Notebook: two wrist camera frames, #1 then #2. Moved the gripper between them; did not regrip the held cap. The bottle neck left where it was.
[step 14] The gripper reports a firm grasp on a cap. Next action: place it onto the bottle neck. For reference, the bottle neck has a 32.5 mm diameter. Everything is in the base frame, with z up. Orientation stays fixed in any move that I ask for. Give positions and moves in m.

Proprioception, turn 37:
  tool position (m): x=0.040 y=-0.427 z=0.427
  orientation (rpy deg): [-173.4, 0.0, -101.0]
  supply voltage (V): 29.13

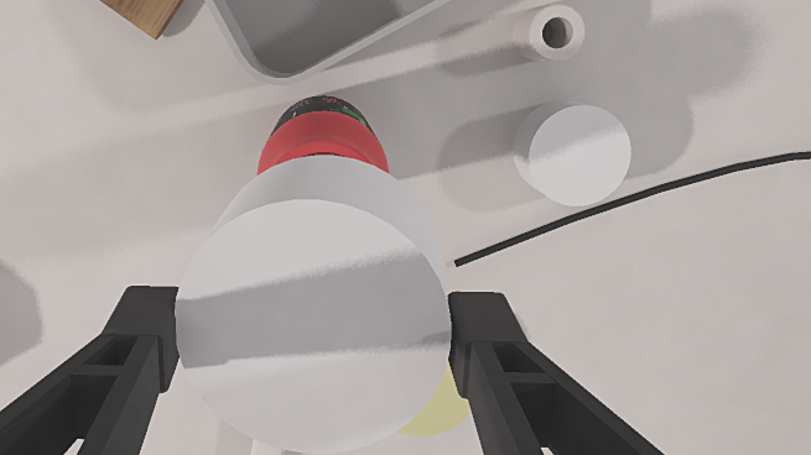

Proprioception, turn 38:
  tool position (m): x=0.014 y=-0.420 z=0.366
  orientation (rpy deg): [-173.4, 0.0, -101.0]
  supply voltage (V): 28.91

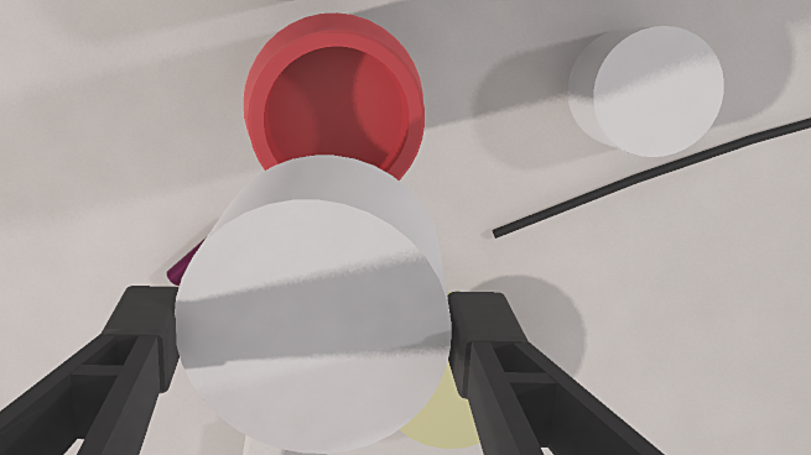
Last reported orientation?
[-173.4, 0.0, -101.0]

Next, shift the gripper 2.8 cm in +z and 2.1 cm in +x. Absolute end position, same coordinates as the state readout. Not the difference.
x=0.035 y=-0.420 z=0.394
